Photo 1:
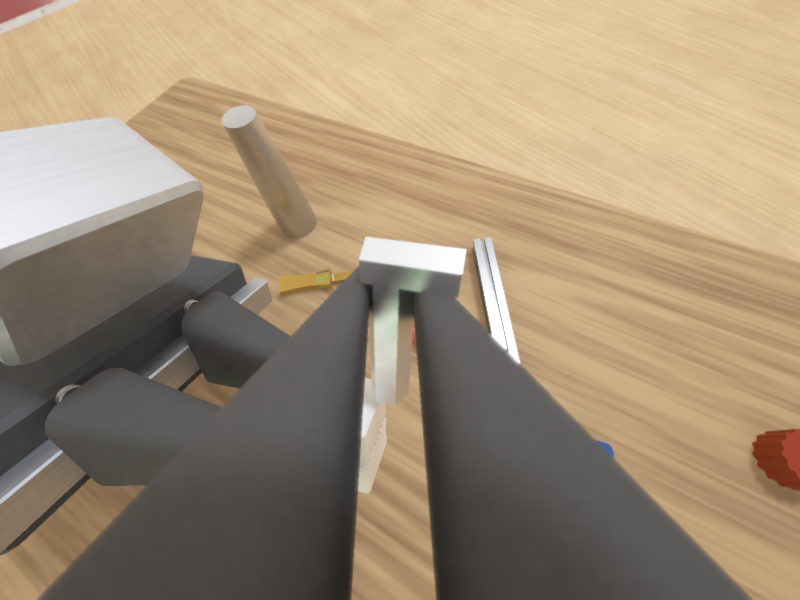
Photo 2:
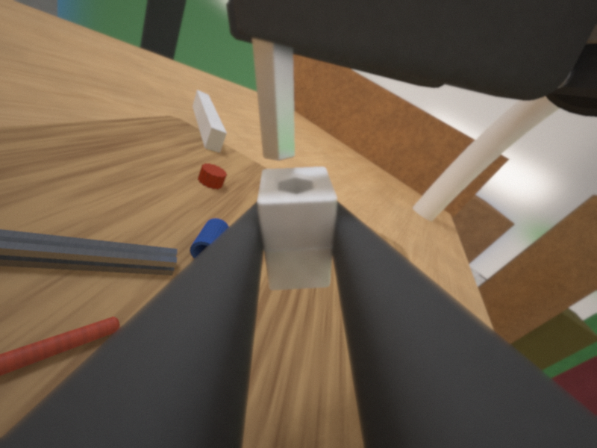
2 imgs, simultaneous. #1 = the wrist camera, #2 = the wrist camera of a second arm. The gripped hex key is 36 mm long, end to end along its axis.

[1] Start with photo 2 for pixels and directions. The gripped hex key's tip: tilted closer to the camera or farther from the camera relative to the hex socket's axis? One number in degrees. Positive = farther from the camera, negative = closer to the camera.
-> -1

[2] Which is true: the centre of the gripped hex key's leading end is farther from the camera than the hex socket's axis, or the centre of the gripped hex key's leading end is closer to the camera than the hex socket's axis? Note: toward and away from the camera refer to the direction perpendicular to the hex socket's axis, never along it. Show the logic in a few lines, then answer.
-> Photo 2: tip at (278, 155), hex socket at (295, 182)
Photo 1: tip at (389, 391), hex socket at (341, 400)
Let g be the gap along the axis, d the offset away from photo 2's camera, and s the offset to the right in photo 2
s ≈ -3.4 mm
In photo 2 it looks 6.4 mm out along the axis: 0.9 g + 0.43 d + 0.02 s = 6.4
In photo 1 it looks 10.5 mm across the axis (right is positive): 0.86 d - 0.5 s = 10.5
Solving: g = 2.3 mm, d = 10.2 mm
Final answer: farther

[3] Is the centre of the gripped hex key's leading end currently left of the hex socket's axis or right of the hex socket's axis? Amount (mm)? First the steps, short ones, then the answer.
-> Tip at (278, 155), hex socket at (295, 182)
Gap along the axis ≈ 2.3 mm
Pushed straight in, it lands at (279, 164)
Its miss has a component of 15.2 px left
Scale that way ≈ 4.47 px/mm
Offset = 15.2 / 4.47 = 3.4 mm
Final answer: left, 3.4 mm
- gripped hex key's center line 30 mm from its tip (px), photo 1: (391, 274)
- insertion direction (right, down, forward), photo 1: [-0.01, 0.81, 0.58]
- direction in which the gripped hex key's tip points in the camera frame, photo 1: [-0.03, 0.80, 0.59]
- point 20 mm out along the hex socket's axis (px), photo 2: (292, 68)
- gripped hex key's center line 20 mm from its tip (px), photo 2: (273, 51)
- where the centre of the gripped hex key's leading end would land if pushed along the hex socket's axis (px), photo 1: (389, 398)
